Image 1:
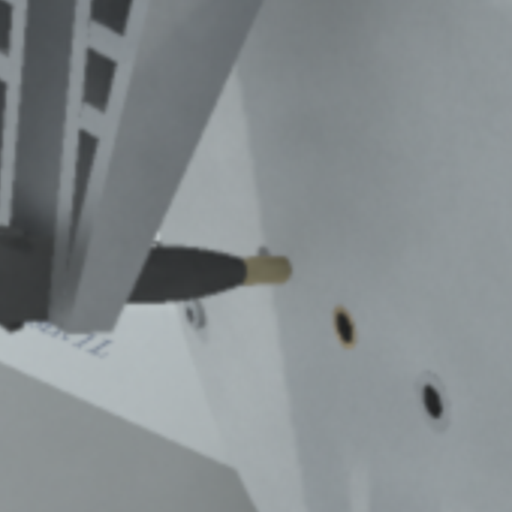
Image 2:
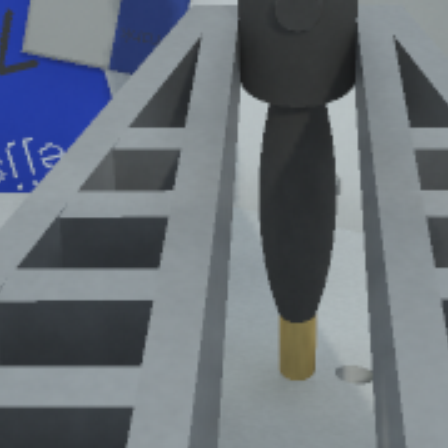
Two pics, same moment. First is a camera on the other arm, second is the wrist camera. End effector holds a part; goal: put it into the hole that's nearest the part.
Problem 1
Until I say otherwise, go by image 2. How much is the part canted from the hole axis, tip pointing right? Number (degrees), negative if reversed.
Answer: 5
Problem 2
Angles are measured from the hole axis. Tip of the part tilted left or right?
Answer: Right
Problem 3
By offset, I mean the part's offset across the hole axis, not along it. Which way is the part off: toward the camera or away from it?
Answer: Toward the camera, 2 mm.
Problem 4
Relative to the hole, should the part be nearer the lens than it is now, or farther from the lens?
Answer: Farther
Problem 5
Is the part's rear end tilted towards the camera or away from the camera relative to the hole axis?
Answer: towards
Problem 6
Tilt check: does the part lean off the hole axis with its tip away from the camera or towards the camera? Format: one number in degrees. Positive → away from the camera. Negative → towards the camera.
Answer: 17
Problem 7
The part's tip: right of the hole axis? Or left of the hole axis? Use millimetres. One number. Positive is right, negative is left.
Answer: -6
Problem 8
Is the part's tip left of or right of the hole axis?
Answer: left
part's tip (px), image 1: (283, 269)
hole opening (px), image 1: (265, 260)
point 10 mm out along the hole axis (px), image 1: (200, 279)
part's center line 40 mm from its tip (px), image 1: (27, 279)
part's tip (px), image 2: (297, 368)
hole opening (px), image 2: (354, 374)
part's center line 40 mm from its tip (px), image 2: (297, 18)
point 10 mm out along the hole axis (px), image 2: (366, 283)
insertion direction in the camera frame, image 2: [-0.12, 0.97, 0.19]
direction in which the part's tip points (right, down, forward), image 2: [-0.01, 0.88, 0.47]
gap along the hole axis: 1 mm
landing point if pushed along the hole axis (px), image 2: (296, 375)
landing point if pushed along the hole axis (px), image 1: (287, 268)
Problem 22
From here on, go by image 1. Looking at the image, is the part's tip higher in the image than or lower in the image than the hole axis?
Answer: lower
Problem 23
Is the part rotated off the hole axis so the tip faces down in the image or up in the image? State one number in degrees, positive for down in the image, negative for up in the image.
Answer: 11
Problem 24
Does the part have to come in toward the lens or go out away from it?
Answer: out
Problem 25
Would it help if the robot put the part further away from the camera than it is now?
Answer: Yes
